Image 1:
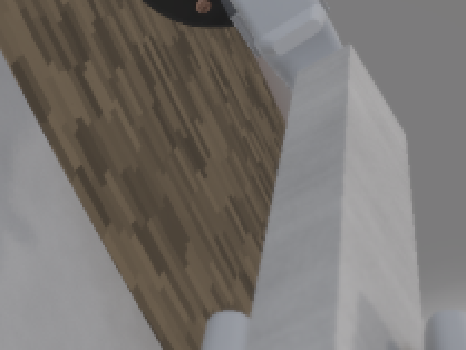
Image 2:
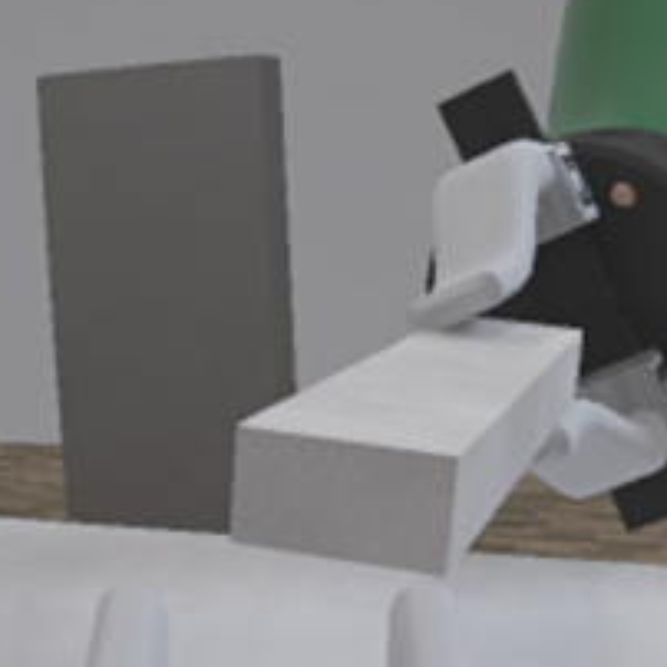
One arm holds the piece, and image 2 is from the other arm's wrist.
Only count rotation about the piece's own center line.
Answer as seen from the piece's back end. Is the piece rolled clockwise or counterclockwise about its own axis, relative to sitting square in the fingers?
counterclockwise
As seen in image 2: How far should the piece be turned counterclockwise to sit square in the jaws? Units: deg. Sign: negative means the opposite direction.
+30
